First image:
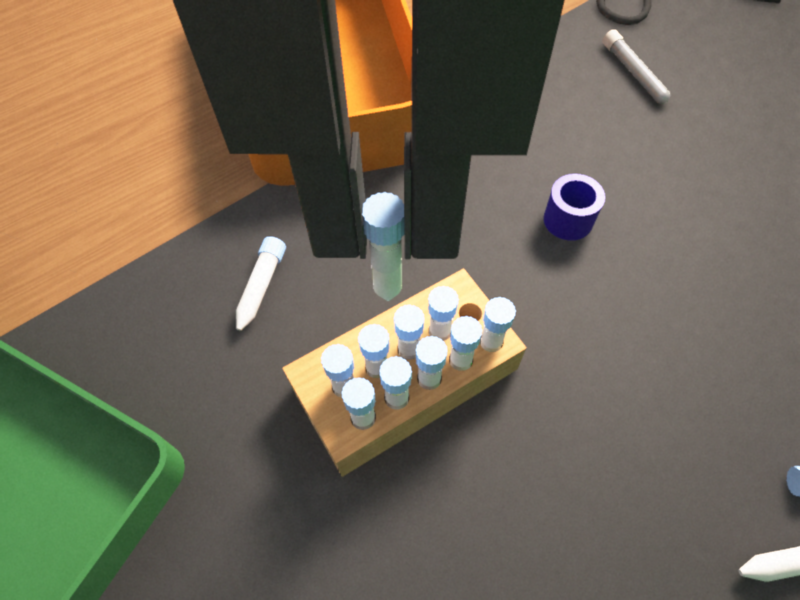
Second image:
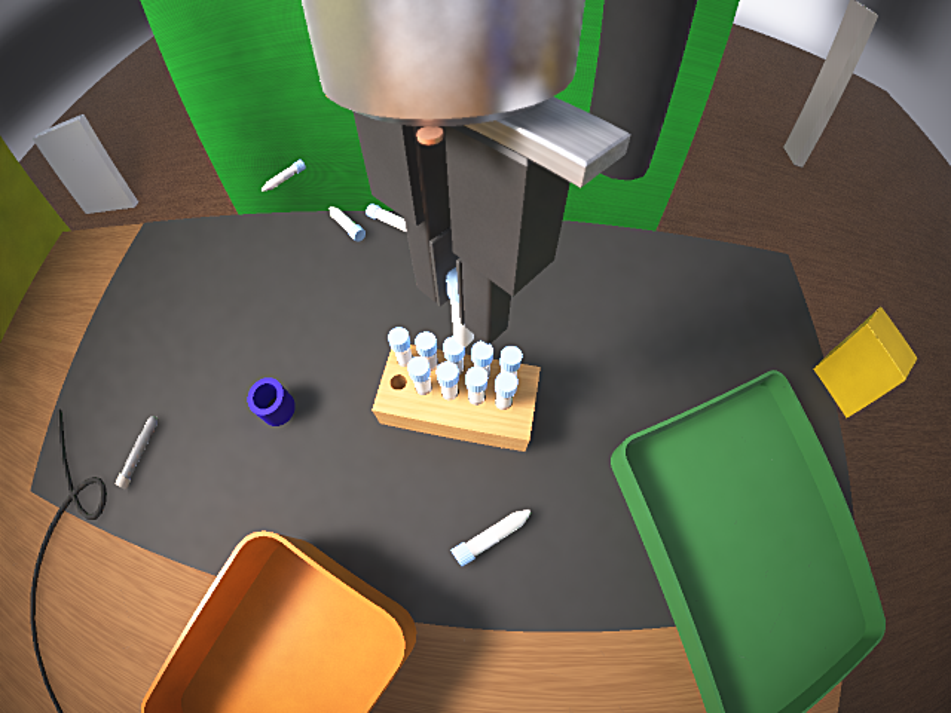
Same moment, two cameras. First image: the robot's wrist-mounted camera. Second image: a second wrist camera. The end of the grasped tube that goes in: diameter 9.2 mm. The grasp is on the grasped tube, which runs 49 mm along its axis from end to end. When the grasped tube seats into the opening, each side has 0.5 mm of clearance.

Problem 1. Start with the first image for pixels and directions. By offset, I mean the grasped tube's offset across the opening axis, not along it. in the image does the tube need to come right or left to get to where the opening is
right

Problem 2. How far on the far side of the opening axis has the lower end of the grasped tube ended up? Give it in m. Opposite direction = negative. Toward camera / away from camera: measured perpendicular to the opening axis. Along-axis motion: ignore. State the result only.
-0.0261

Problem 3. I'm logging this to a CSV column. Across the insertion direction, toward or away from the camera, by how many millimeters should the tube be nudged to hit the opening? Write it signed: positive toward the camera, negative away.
-26.1
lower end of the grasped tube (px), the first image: [388, 297]
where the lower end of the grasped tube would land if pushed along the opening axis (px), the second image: [466, 392]
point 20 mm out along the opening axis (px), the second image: [392, 367]
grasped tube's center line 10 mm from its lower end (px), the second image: [463, 333]

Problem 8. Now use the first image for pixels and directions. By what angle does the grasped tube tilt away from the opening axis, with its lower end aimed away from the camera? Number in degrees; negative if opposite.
1
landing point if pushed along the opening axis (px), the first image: [392, 362]
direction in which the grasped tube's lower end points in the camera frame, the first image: [0.01, 0.47, 0.88]
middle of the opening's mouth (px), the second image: [398, 382]
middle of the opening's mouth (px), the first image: [470, 313]
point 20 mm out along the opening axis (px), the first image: [474, 290]

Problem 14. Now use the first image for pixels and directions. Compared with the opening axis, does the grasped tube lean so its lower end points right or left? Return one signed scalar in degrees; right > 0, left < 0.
-1
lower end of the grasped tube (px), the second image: [464, 345]

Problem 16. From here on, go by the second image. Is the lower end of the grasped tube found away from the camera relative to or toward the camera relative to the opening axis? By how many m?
toward, 0.0158 m

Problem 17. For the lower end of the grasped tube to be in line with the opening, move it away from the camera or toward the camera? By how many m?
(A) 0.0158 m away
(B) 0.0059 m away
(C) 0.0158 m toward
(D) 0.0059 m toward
A
